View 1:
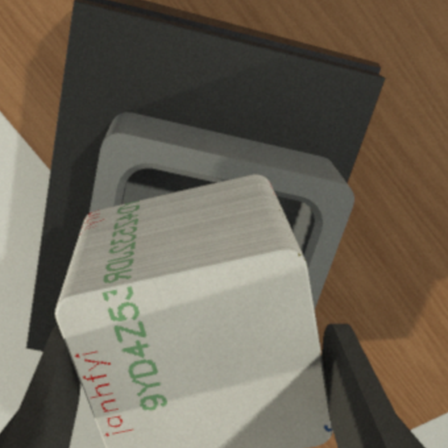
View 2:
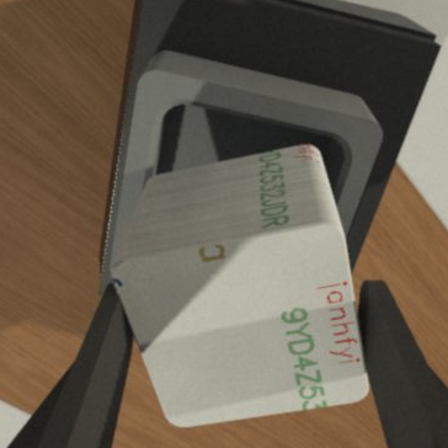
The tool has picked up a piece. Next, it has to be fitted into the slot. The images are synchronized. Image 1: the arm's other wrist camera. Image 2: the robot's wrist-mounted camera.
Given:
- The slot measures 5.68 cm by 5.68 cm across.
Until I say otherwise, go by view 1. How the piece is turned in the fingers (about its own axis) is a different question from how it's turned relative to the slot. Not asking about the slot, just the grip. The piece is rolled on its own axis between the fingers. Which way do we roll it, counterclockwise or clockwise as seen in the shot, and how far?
Clockwise, 12°
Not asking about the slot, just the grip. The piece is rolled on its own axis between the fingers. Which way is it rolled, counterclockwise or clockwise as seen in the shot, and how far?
Counterclockwise, 12°
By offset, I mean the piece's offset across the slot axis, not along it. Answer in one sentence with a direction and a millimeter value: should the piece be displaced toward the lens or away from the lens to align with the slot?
It should be displaced 4.9 mm away from the lens.
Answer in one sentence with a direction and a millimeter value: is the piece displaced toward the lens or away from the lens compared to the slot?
It is displaced 4.9 mm toward the lens.
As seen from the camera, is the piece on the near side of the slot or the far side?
near
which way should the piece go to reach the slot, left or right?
right
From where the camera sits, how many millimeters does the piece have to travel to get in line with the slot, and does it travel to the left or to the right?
2.7 mm, to the right
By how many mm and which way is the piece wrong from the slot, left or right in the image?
2.7 mm left
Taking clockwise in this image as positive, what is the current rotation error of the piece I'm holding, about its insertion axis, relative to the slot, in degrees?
-26°
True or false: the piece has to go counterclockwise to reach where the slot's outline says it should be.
False.
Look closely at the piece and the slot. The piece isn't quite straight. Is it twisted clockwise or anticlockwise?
anticlockwise
